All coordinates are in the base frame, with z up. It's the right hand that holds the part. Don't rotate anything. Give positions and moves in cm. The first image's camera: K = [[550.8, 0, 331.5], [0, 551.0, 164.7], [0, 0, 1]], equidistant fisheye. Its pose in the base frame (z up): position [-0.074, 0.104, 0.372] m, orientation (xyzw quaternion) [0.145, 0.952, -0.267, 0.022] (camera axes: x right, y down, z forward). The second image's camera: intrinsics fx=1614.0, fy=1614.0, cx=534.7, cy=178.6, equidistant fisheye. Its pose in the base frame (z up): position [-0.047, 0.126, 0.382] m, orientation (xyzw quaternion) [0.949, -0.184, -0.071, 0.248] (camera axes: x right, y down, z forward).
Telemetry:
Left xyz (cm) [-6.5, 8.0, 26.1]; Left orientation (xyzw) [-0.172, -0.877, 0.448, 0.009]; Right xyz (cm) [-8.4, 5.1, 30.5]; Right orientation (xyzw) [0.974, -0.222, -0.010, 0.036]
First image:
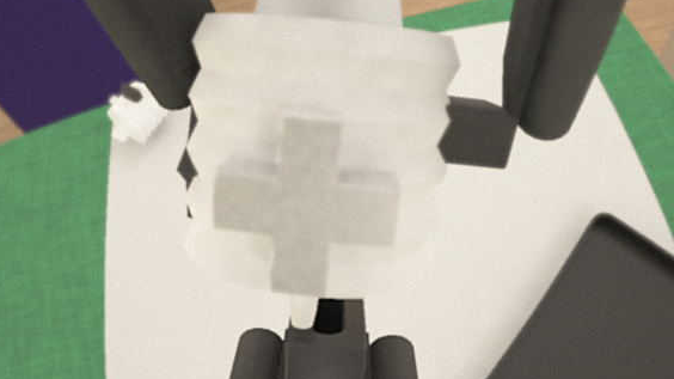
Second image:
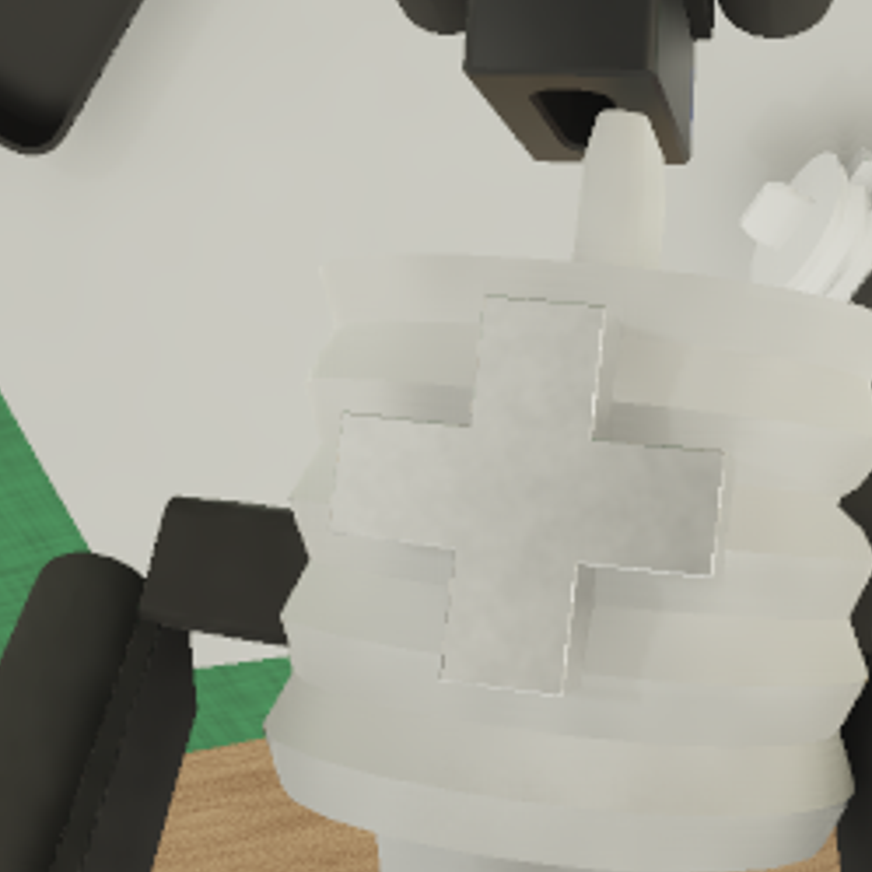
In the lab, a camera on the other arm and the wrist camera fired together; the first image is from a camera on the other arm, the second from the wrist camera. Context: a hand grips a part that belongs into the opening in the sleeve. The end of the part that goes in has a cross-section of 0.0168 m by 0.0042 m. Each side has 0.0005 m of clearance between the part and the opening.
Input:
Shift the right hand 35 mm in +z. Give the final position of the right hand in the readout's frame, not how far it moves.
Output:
[-8.4, 5.1, 34.0]

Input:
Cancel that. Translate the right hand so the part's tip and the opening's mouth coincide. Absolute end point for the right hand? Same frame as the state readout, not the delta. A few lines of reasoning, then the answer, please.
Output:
Now at [-8.4, 5.1, 30.5]
Move by [-0.4, 0.0, -0.5]
x: -8.4 - 0.4 = -8.8
y: 5.1 + 0.0 = 5.1
z: 30.5 - 0.5 = 30.0
Answer: [-8.8, 5.1, 30.0]
